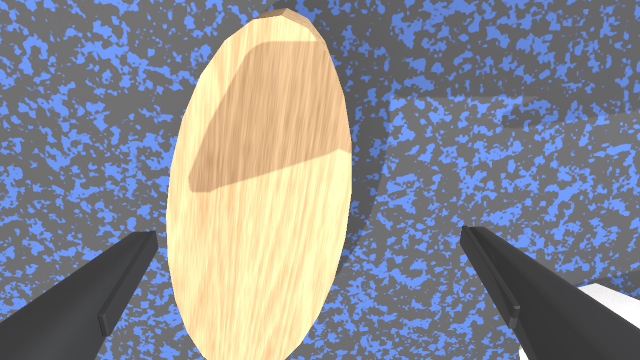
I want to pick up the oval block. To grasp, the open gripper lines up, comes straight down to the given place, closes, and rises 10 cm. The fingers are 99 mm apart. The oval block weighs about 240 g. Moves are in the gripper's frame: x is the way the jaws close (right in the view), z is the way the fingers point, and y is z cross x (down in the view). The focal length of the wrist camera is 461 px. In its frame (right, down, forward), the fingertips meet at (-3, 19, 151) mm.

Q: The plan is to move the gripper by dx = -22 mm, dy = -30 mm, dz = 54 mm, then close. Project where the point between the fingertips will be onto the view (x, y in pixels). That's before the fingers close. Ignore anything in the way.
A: (254, 106)

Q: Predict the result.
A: It's held firmly, and lifts cleanly.

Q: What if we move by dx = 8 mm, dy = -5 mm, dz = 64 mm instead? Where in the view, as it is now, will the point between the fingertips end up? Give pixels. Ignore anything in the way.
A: (325, 154)

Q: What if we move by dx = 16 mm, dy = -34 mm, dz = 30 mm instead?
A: (352, 109)
